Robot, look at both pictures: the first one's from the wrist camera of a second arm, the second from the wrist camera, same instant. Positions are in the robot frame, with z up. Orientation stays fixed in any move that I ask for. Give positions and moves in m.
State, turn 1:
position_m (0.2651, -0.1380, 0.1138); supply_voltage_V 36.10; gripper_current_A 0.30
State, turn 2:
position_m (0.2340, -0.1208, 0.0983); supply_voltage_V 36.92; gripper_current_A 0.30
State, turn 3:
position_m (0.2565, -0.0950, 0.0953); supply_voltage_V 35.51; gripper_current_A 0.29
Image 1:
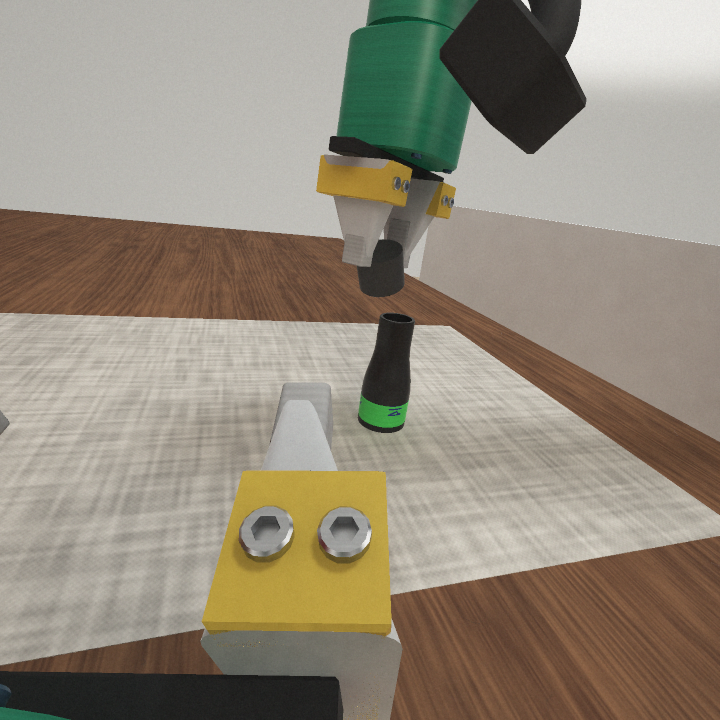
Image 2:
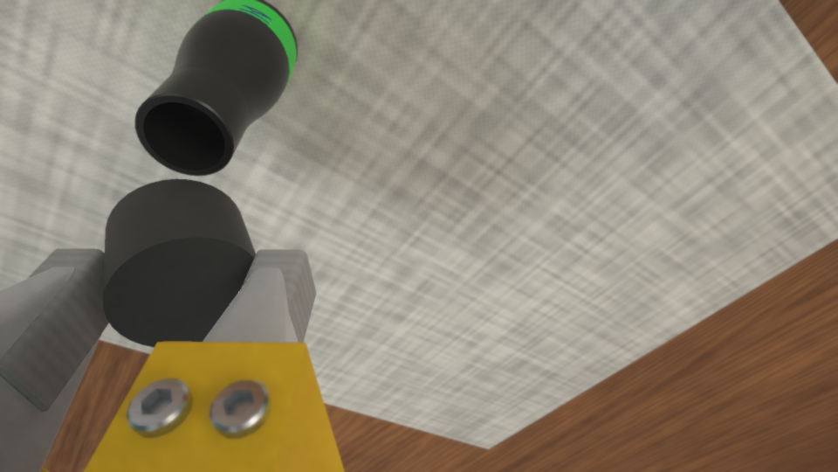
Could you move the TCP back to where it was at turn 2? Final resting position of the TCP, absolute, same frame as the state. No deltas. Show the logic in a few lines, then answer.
Now at (0.2565, -0.0950, 0.0953)
Move by (-0.0225, -0.0258, 0.0030)
x: 0.2565 - 0.0225 = 0.2340
y: -0.0950 - 0.0258 = -0.1208
z: 0.0953 + 0.0030 = 0.0983
So: (0.2340, -0.1208, 0.0983)
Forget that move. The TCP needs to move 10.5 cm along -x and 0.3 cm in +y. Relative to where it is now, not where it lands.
(-0.1050, 0.0030, 0.0000)
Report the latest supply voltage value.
35.51 V
